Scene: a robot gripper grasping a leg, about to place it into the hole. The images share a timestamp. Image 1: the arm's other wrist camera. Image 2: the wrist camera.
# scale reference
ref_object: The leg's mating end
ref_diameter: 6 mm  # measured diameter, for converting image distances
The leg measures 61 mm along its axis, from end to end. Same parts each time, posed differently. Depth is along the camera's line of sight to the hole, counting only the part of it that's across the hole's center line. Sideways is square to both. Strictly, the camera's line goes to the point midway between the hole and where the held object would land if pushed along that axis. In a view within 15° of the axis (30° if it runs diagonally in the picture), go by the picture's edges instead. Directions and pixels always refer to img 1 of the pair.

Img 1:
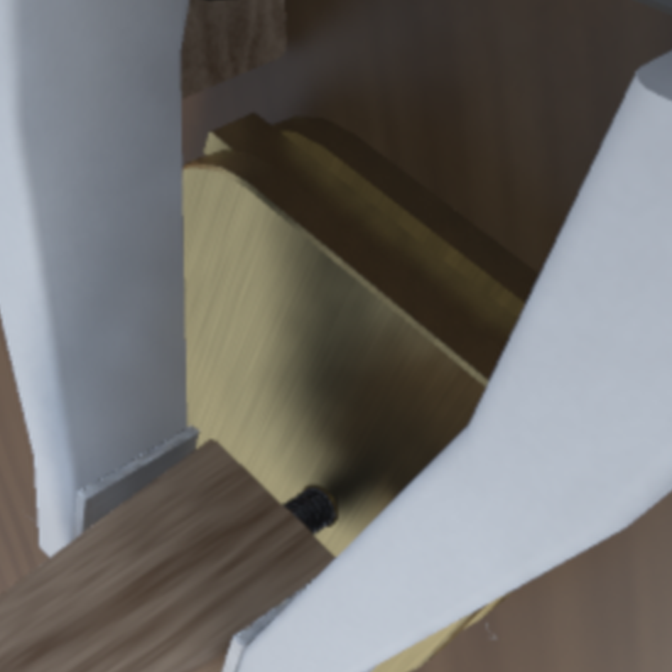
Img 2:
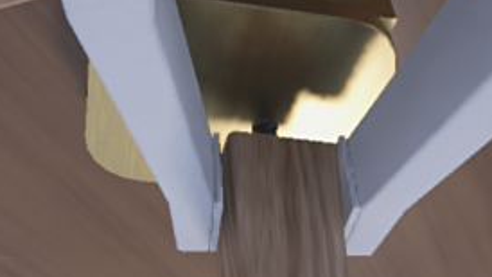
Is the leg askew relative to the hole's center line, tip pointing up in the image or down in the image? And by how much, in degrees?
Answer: 0°
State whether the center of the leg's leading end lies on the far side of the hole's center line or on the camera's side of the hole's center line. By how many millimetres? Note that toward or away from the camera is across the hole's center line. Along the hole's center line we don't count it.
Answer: 0.0 mm
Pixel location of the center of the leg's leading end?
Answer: (318, 506)

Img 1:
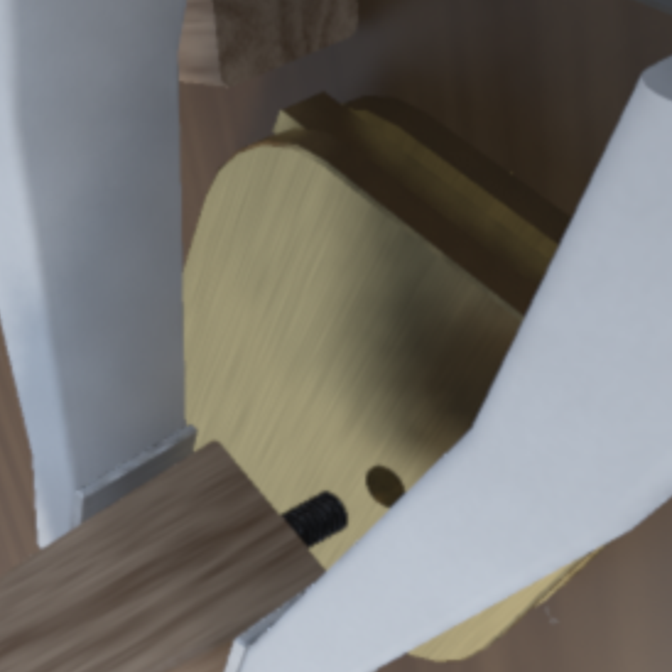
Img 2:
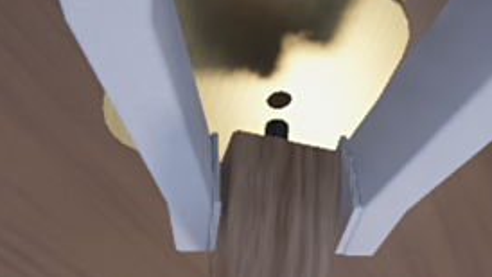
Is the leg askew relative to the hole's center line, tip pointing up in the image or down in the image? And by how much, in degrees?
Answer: Down, 5°
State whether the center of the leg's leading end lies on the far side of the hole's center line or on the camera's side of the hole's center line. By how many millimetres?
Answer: Far side, 0.4 mm
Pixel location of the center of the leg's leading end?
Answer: (334, 510)
